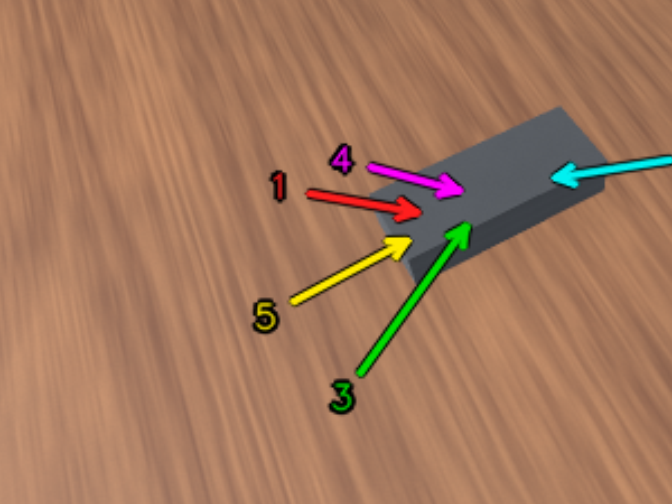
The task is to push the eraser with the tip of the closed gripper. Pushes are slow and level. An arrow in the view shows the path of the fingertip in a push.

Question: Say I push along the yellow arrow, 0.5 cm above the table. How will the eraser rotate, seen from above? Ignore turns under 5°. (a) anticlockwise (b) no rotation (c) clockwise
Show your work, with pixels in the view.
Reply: The push goes from (293, 301) to (407, 240).
In the view, it goes mostly right.
The center of mass is at (491, 192).
The push's line passes through the center of mass.
Pushing right, through the center of mass, slides it with almost no turn.
Answer: b
